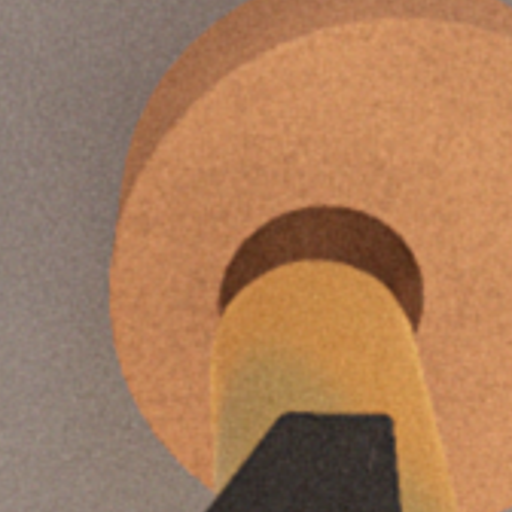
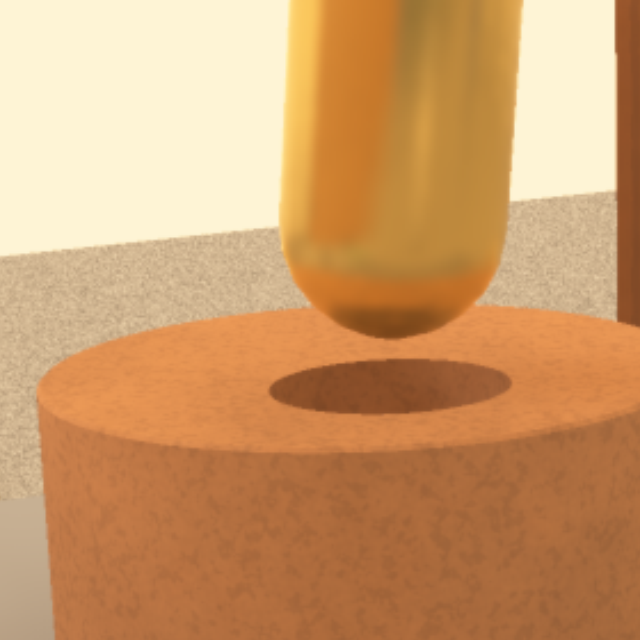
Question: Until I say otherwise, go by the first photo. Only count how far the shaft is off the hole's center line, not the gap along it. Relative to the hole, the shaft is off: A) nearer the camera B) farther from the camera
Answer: A
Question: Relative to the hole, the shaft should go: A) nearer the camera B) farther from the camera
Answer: B
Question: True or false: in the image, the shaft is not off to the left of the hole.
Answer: False
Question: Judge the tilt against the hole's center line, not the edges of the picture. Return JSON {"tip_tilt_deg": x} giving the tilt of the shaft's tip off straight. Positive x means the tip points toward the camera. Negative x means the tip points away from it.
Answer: {"tip_tilt_deg": 5}
